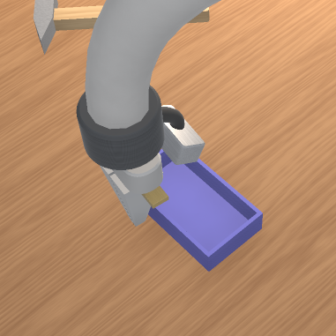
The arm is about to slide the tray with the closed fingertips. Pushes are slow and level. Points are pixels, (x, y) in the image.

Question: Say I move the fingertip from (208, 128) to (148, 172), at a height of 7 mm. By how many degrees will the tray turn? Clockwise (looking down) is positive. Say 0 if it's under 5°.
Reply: -29
